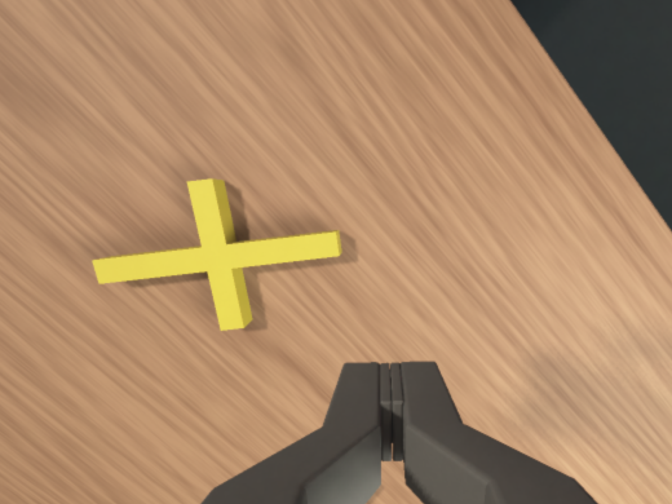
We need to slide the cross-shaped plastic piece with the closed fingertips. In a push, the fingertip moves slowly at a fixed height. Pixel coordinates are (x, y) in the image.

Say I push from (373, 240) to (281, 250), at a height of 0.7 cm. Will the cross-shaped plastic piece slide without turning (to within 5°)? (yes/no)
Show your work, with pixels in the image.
In the image, it goes mostly left.
The center of mass is at (222, 256).
The push's line passes through the center of mass.
Pushing left, through the center of mass, slides it with almost no turn.
Answer: yes
